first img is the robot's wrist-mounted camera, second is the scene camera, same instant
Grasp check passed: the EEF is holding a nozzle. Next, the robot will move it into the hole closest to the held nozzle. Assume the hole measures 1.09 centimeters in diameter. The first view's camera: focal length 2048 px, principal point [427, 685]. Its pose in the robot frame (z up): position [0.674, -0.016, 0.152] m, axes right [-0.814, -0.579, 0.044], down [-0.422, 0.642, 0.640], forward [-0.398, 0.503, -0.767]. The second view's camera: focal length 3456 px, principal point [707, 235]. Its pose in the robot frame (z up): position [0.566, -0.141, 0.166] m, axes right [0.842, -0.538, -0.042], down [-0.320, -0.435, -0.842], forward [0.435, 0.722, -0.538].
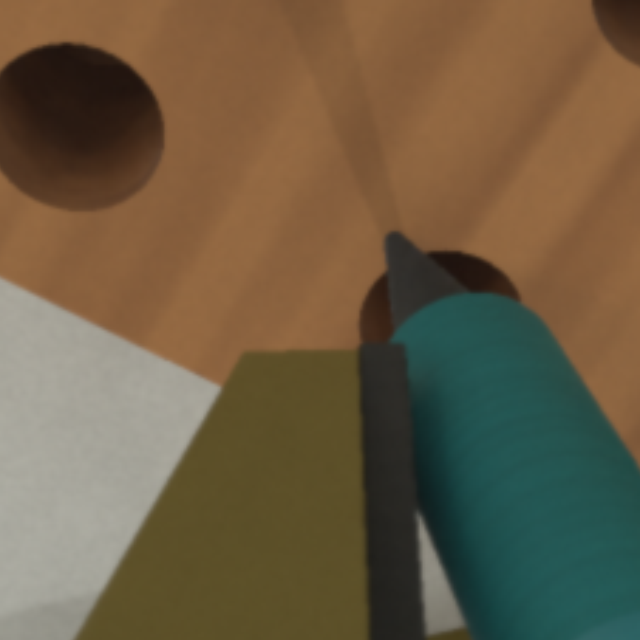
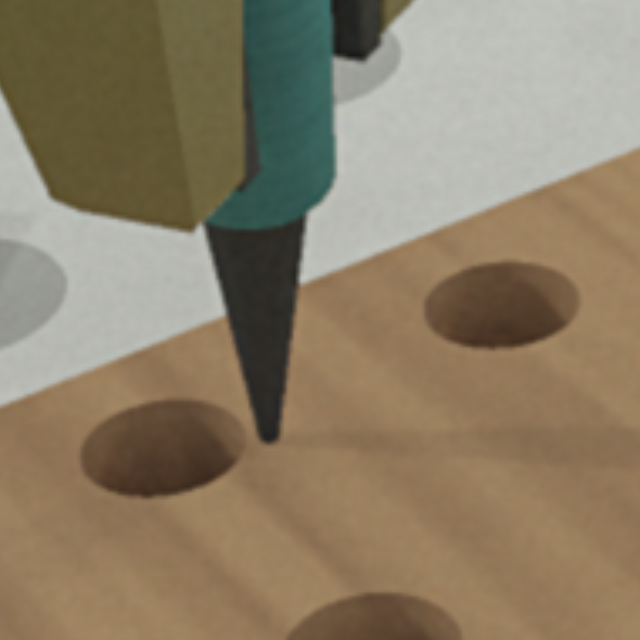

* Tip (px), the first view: [394, 242]
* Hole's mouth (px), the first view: [442, 325]
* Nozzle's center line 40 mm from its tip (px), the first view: [542, 521]
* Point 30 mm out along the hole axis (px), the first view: [469, 606]
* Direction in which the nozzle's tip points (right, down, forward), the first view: [-0.19, -0.51, 0.84]
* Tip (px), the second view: [269, 435]
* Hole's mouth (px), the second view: [163, 447]
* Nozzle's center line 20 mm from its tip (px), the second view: [254, 211]
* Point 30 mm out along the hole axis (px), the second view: [100, 45]
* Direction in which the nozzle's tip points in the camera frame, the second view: [-0.04, 0.73, 0.69]
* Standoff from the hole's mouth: 0.03 cm
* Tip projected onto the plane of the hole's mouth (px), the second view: [269, 439]
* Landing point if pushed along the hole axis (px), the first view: [394, 240]
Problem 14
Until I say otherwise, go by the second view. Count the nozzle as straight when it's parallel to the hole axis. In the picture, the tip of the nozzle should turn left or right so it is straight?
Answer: right
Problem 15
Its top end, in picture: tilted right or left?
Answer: right
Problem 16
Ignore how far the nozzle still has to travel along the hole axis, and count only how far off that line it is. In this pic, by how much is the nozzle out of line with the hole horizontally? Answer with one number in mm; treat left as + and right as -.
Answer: -6.9 mm
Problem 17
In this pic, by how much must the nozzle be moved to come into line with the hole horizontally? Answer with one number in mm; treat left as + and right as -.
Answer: +6.9 mm
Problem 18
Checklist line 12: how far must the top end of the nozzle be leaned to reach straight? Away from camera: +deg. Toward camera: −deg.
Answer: 12°
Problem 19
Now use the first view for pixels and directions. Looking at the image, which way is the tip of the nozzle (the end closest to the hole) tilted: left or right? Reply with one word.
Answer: left
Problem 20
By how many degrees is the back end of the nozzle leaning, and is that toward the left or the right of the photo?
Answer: 9°, toward the right.
